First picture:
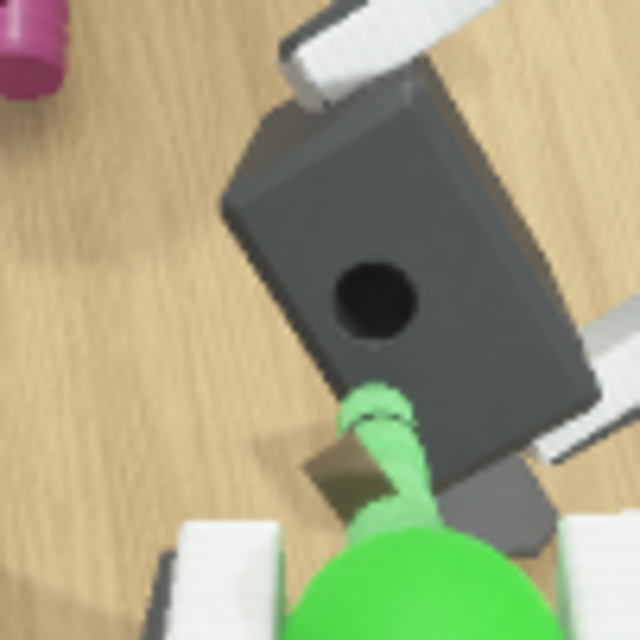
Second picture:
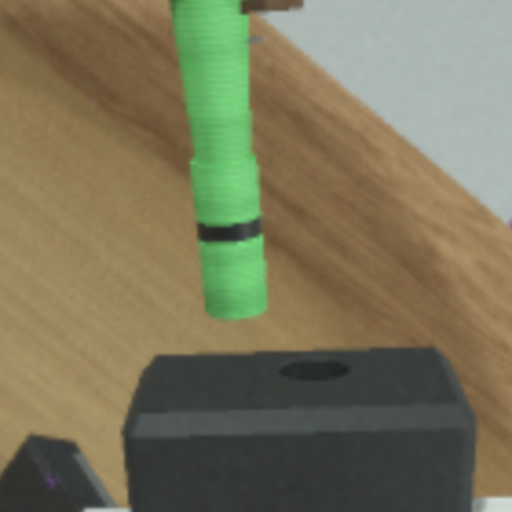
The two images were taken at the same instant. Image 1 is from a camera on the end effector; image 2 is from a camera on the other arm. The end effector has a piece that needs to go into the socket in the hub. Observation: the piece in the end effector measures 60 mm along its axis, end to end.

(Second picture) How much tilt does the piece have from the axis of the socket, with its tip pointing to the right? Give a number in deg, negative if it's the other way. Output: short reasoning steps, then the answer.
Tip at (236, 309)
20 mm back along its center line: (217, 99)
If it were straight, that would be at (226, 97)
The difference has a component of 8.8 px to the left
At about 10.87 px/mm, that's 8.8 / 10.87 = 0.8 mm
Its back end leans asin(0.8 / 20) = 2° that way, so its tip points to the right
Final answer: 2

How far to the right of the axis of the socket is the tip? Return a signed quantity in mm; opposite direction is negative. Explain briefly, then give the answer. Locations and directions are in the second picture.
Tip at (236, 309), socket at (314, 367)
Gap along the axis ≈ 4.9 mm
Pushed straight in, it lands at (238, 356)
Its miss has a component of 75.3 px to the left
Scale that way ≈ 9.89 px/mm
Offset = 75.3 / 9.89 = 7.6 mm
Final answer: -7.6

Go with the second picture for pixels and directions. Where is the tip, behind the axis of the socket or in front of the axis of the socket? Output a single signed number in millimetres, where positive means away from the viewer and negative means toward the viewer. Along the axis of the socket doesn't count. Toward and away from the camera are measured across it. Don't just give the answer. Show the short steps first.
The second picture: tip at (236, 309), socket at (314, 367)
The first picture: tip at (374, 420), socket at (372, 303)
Let g be the gap along the axis, d the offset away from the second picture's camera, and s the offset to the right in the second picture
s ≈ -7.6 mm
In the second picture it looks 6.0 mm out along the axis: 0.95 g + 0.33 d + 0.01 s = 6.0
In the first picture it looks 0.4 mm across the axis (right is positive): -0.84 d - 0.55 s = 0.4
Solving: g = 4.8 mm, d = 4.5 mm
Final answer: 4.5
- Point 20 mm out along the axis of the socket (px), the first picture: (370, 365)
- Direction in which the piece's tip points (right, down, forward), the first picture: [-0.01, -0.32, 0.95]
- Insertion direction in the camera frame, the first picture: [0.05, -0.31, 0.95]
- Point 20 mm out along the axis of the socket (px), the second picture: (311, 156)
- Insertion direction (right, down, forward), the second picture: [0.04, 0.89, 0.45]
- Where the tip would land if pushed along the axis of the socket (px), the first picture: (374, 404)
